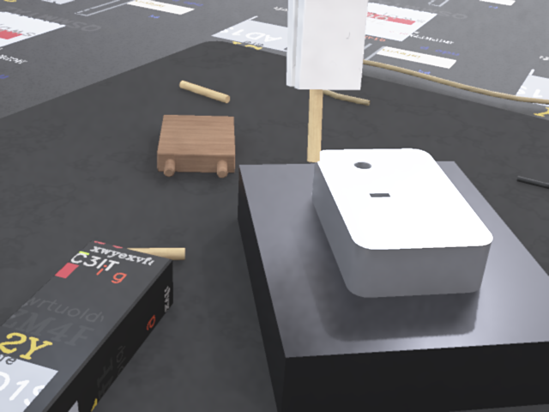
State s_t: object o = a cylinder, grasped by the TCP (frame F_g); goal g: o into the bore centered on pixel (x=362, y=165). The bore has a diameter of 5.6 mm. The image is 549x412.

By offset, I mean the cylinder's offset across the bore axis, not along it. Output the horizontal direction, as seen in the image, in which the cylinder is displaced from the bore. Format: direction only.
left
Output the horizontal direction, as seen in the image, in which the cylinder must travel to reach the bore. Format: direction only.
right
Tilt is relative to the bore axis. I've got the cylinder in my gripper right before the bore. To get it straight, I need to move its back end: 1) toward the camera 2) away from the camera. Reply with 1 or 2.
1
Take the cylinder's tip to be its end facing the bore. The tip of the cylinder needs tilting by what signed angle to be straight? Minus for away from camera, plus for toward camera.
-17°
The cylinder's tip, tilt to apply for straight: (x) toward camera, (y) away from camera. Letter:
y
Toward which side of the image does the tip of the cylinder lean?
Right
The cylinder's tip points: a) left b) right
b
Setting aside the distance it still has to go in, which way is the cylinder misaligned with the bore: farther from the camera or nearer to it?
Nearer
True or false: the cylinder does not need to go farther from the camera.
False
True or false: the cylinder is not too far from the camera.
True
